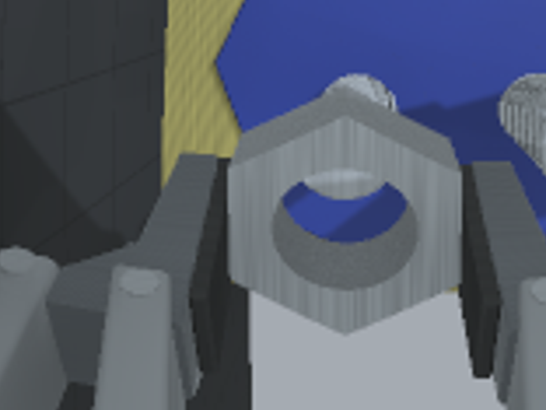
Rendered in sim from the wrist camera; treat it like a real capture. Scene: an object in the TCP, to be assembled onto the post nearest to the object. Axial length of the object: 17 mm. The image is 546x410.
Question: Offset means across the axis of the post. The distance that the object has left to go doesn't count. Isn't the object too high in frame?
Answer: No
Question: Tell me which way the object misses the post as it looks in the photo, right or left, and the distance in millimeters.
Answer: Right, 1.8 millimeters
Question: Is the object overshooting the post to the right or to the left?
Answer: right
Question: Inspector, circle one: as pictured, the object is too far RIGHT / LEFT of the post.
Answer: Right
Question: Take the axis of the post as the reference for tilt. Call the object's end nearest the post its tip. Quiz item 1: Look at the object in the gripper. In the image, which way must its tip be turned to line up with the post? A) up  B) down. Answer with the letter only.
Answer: B
